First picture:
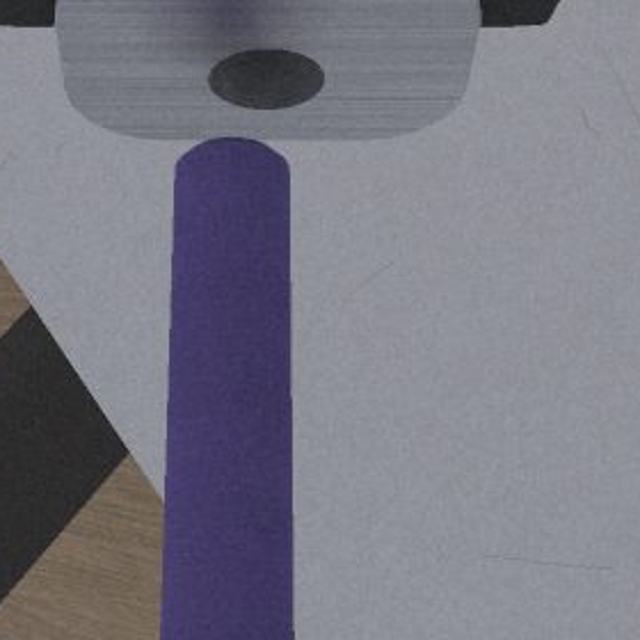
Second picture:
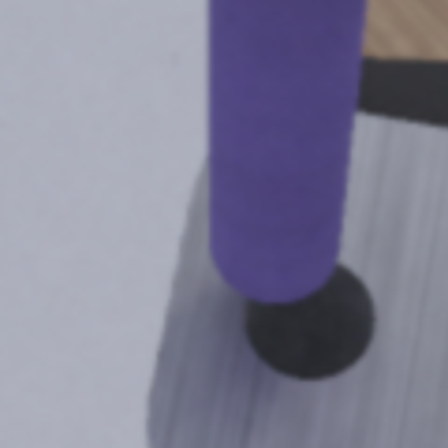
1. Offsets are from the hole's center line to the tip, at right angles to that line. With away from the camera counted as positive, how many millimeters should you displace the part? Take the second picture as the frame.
-3 mm
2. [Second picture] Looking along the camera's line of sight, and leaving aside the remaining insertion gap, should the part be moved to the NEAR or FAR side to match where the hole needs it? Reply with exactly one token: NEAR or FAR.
NEAR
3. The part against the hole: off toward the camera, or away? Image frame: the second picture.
away
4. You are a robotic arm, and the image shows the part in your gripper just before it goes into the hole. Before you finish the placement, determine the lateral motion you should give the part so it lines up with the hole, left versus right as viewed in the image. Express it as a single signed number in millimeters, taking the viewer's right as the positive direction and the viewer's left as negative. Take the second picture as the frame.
+3 mm
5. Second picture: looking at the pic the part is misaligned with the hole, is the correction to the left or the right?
to the right
